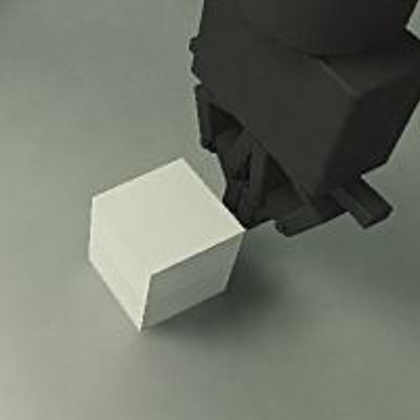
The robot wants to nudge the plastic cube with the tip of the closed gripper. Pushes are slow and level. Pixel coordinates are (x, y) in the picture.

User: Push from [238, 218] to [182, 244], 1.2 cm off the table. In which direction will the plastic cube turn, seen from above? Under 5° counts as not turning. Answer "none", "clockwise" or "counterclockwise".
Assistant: none
